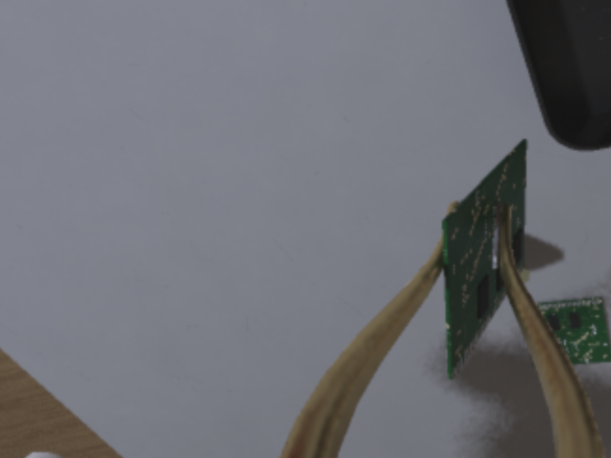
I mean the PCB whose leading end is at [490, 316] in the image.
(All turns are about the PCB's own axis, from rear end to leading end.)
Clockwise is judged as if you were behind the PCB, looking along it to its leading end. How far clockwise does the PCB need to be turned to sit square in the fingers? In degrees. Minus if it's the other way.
-25
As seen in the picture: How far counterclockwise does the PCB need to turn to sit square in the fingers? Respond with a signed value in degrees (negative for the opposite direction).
25
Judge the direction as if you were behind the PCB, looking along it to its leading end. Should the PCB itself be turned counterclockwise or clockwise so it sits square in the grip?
Counterclockwise
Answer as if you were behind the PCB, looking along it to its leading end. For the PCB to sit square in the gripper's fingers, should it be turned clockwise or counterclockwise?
Counterclockwise
